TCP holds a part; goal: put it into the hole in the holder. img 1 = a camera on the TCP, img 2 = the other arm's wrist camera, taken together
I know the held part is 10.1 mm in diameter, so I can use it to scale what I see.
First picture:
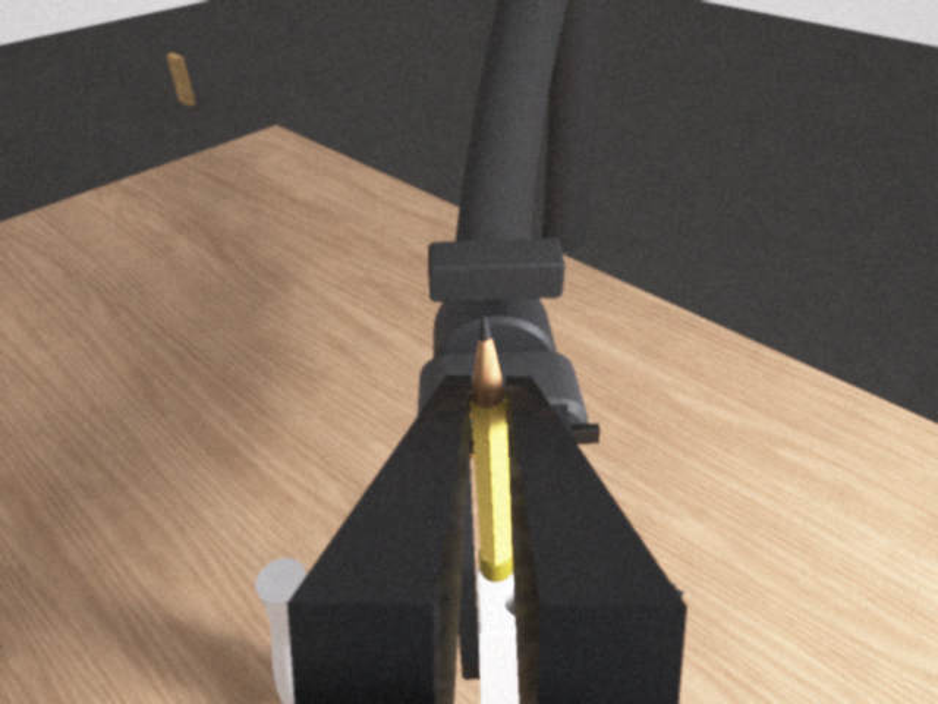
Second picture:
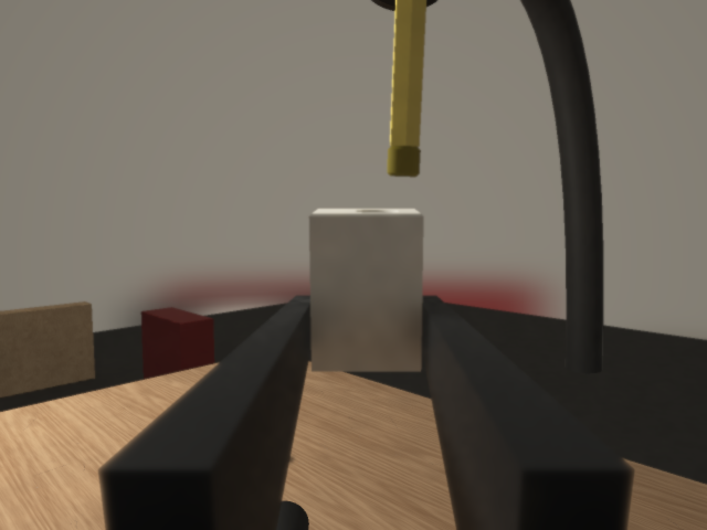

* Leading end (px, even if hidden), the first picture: x=496, y=570
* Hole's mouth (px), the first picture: x=522, y=598
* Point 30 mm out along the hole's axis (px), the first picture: x=525, y=535
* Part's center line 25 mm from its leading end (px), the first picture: x=493, y=515
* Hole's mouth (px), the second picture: x=376, y=211
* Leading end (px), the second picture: x=403, y=176
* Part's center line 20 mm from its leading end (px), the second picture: x=406, y=110
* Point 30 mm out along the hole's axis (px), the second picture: x=377, y=114
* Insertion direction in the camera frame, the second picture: [0.00, 0.99, 0.15]
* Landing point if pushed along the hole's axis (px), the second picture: x=402, y=211
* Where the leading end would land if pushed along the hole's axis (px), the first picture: x=496, y=592

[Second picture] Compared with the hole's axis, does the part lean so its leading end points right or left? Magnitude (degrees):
Left, 2°

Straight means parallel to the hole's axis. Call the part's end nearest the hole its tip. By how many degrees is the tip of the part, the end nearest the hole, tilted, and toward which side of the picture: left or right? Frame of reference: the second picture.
2° to the left

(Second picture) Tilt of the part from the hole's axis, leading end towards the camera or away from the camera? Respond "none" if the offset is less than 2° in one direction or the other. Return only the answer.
none

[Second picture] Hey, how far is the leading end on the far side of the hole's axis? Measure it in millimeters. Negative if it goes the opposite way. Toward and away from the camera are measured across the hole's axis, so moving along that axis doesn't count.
-2.3
